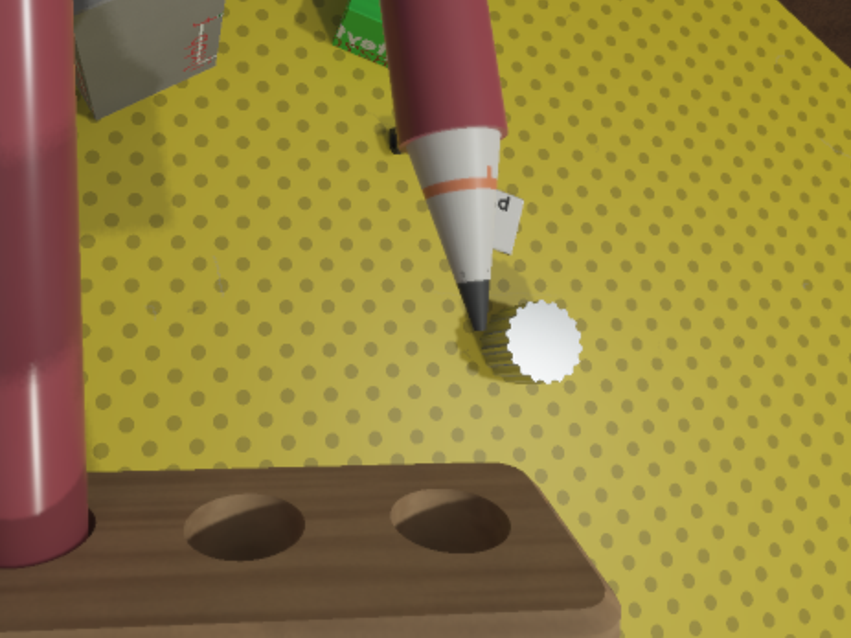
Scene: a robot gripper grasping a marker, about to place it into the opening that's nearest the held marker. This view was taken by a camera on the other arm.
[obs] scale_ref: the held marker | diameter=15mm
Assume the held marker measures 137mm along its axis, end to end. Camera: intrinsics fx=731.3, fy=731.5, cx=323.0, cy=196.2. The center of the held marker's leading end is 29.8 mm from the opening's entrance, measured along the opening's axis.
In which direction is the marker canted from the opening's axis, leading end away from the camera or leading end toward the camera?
Toward
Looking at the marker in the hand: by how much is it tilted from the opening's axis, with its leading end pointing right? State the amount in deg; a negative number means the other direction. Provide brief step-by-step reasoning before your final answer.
Leading end at (480, 330)
30 mm back along its center line: (448, 111)
If it were straight, that would be at (487, 100)
The difference has a component of 38.9 px left
At about 7.68 px/mm, that's 38.9 / 7.68 = 5.1 mm
Its tail end leans asin(5.1 / 30) = 10° that way, so its leading end points right
So: 10
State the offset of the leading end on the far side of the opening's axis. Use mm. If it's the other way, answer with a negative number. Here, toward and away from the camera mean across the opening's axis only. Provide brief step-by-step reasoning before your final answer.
Leading end at (480, 330), opening at (449, 518)
Gap along the axis ≈ 29.8 mm
Pushed straight in, it lands at (473, 544)
Its miss has a component of 23.3 px toward the camera
Scale that way ≈ 3.94 px/mm
Offset = 23.3 / 3.94 = 5.9 mm
So: -5.9
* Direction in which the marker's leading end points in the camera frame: [0.11, 0.98, -0.18]
